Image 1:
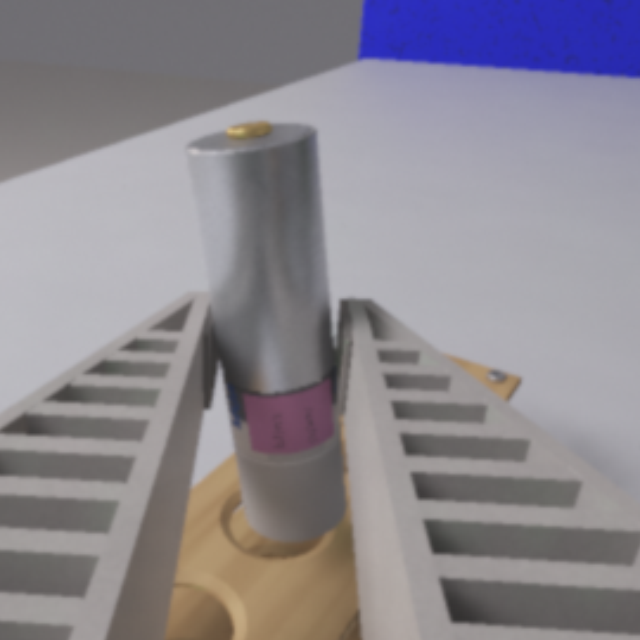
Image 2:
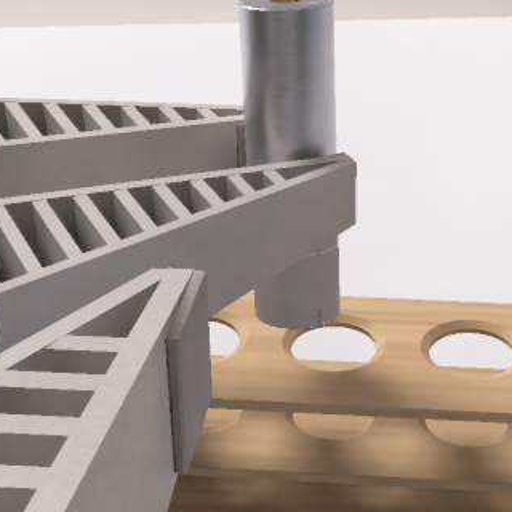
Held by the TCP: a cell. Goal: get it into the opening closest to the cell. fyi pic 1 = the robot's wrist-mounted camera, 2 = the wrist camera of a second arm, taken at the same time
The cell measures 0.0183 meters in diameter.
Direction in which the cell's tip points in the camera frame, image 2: [0.02, 0.89, 0.46]

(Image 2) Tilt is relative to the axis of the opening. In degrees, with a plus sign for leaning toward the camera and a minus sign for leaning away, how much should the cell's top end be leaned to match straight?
+9°

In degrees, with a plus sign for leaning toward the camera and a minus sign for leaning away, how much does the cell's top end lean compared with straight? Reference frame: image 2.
-9°

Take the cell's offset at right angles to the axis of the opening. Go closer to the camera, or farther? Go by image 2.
Farther.

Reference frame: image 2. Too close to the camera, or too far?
Too close.
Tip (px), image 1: (295, 507)
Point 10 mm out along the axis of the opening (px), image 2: (333, 304)
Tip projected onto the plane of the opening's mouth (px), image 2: (298, 359)
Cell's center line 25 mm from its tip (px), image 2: (293, 201)
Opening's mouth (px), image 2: (333, 341)
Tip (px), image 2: (297, 312)
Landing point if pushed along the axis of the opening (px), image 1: (292, 557)
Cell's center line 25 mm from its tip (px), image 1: (280, 387)
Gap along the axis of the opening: 12.4 mm
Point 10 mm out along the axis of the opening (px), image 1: (280, 479)

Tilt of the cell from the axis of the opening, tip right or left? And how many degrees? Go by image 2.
1 deg right

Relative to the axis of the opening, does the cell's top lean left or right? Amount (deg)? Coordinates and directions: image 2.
1 deg left
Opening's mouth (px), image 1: (278, 518)

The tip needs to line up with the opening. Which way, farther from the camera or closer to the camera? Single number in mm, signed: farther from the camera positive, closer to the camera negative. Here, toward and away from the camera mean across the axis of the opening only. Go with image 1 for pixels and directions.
10.1

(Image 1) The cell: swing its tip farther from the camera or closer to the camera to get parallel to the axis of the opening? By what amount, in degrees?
3 deg farther

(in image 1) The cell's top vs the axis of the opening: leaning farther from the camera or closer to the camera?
Farther
